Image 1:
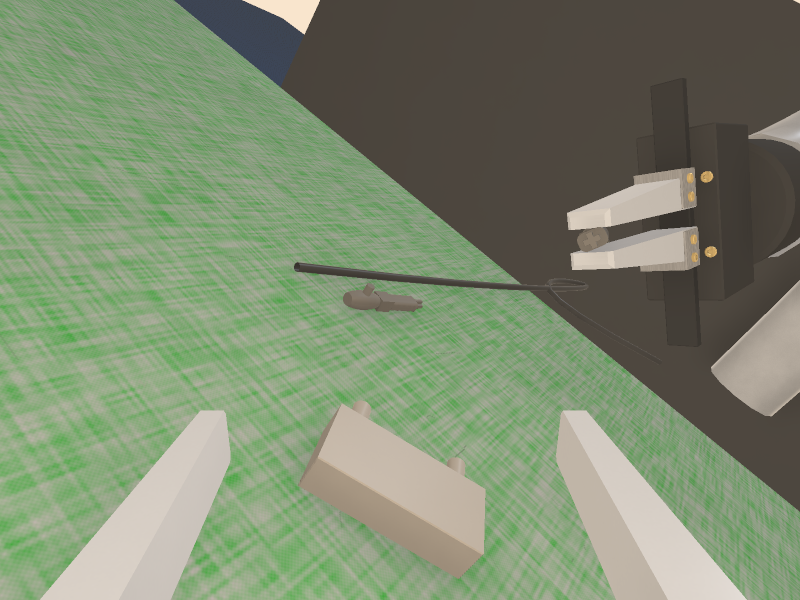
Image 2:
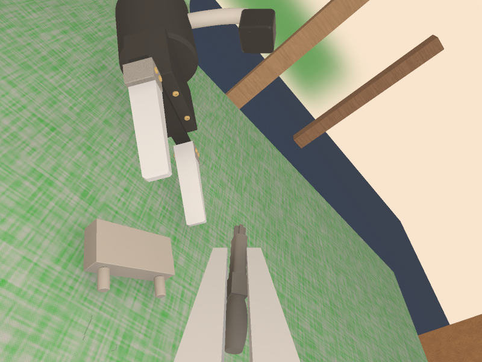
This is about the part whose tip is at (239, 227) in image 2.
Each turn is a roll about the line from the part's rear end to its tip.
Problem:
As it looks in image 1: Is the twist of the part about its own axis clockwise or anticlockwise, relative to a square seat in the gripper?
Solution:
Anticlockwise
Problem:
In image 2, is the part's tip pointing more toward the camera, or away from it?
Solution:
Away
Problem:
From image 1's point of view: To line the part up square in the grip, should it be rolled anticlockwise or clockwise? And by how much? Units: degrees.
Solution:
Clockwise, 18 degrees
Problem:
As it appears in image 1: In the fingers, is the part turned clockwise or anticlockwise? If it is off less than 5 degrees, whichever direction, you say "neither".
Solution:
Anticlockwise
